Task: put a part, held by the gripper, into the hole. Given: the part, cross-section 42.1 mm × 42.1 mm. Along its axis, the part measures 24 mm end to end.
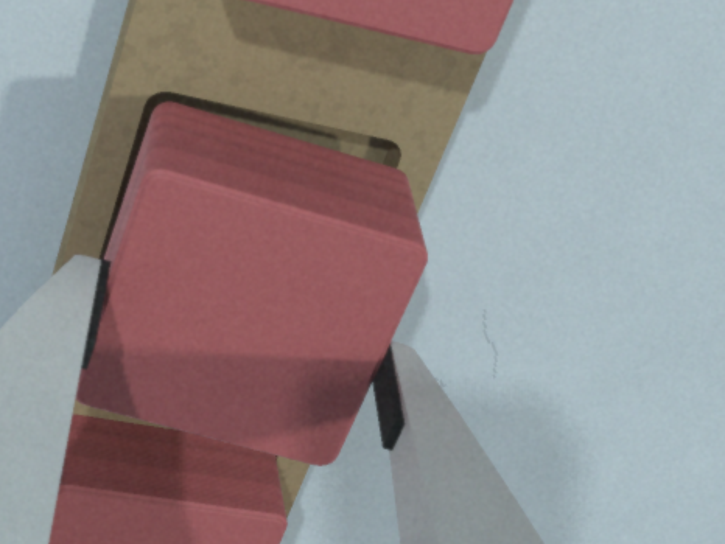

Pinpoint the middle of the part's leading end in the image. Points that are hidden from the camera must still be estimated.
(244, 244)

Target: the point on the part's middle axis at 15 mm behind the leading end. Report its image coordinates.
(245, 295)

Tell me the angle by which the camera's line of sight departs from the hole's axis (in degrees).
34.4

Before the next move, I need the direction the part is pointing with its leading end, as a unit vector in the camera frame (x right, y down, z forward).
[0.00, -0.42, 0.91]

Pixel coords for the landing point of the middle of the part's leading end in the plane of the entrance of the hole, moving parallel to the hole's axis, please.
(241, 228)

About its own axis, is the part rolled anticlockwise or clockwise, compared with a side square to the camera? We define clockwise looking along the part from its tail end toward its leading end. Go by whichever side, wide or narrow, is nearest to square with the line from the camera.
clockwise

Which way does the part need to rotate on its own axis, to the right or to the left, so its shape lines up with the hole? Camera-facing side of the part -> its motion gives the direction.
left

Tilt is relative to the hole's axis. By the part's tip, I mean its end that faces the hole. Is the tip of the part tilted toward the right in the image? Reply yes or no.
yes

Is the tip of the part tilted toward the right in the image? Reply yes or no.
yes

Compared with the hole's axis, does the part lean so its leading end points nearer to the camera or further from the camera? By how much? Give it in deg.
4.4 deg further

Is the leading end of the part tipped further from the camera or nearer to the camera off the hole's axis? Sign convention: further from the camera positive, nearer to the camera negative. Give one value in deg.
4.4

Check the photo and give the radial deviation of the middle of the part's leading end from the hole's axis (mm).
0.2
